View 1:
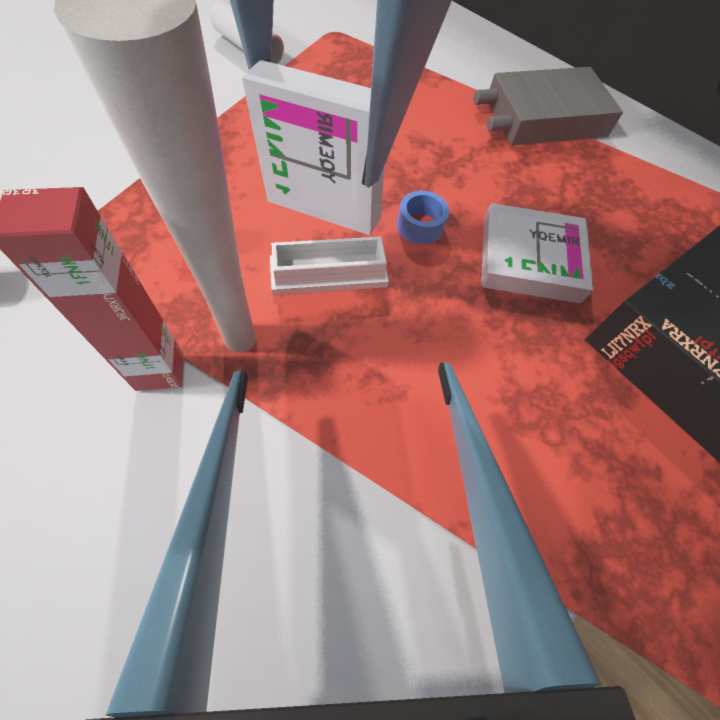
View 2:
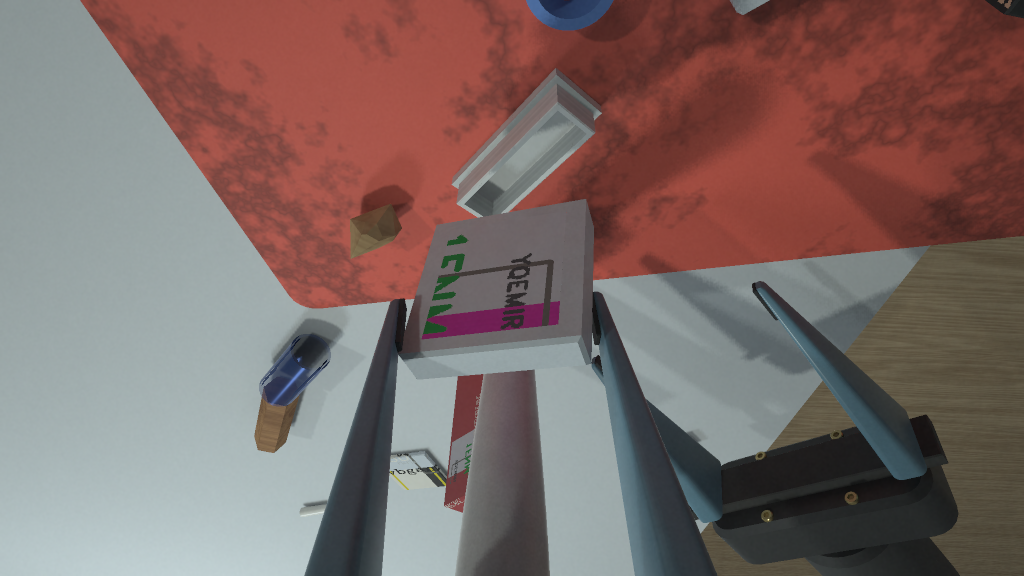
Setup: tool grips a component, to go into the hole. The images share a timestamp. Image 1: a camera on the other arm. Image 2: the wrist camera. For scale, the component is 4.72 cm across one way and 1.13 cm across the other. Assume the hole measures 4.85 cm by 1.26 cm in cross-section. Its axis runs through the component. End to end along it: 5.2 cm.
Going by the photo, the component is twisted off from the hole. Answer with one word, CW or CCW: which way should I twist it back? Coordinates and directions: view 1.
CCW

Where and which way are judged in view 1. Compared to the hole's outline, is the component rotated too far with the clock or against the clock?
with

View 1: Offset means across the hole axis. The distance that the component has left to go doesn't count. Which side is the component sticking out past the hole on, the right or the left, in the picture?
left

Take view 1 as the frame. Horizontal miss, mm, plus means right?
-2.3 mm

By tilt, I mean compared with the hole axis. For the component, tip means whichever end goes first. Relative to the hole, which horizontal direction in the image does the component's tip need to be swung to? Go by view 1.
Left

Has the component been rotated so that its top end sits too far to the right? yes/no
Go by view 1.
no

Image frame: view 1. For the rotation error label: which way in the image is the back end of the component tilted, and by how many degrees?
Left, 3.4°

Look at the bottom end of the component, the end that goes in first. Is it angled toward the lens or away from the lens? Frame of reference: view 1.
toward

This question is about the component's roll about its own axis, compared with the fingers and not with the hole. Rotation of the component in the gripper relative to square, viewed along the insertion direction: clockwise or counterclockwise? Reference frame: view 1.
Counterclockwise
